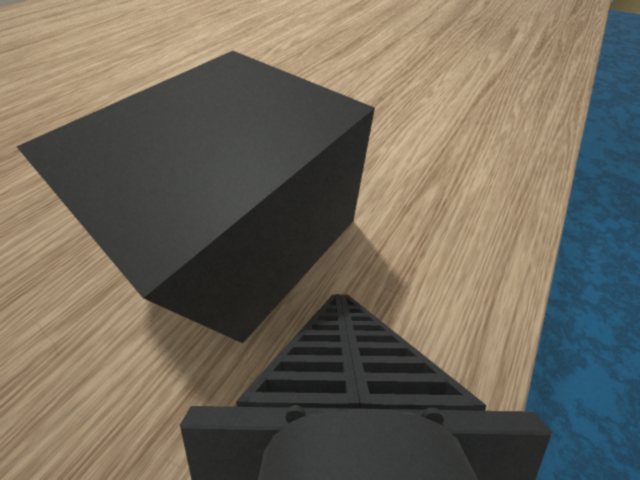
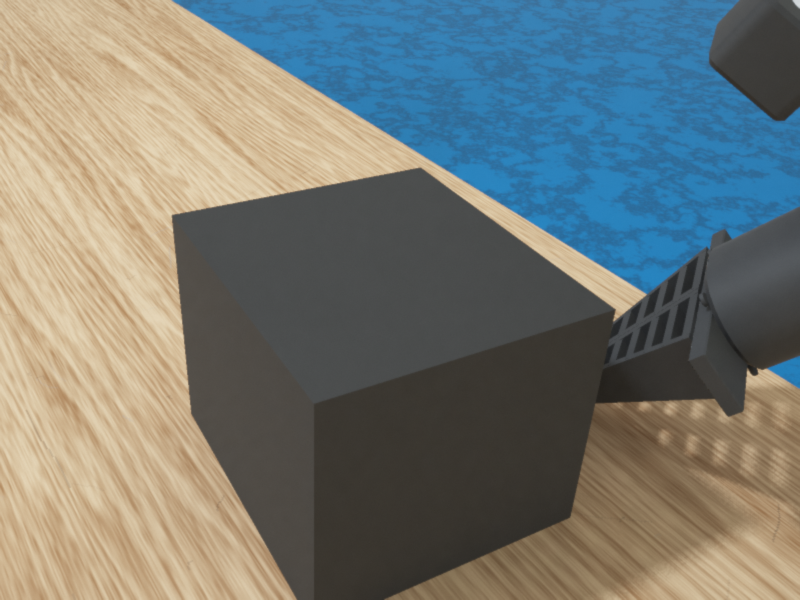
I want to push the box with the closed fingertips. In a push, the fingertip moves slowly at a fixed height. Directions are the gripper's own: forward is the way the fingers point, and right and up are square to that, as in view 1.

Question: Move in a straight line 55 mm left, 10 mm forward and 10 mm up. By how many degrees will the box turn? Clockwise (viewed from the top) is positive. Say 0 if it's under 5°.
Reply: 17
